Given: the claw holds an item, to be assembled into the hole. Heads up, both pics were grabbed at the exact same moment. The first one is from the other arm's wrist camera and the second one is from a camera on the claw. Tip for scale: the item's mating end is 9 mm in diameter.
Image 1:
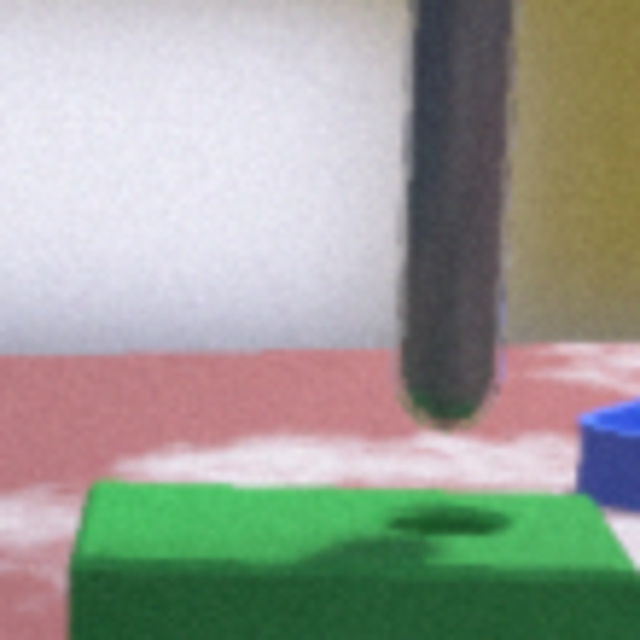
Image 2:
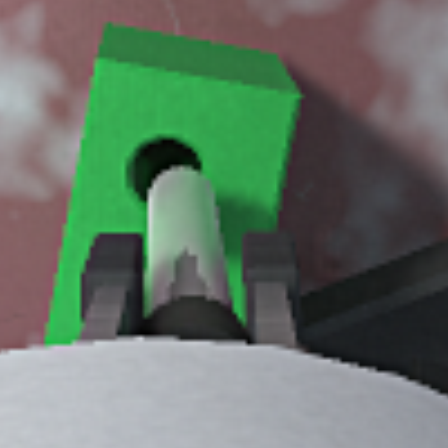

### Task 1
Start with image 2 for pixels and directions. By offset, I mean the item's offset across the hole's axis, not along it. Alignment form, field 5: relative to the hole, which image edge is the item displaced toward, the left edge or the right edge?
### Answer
Right edge
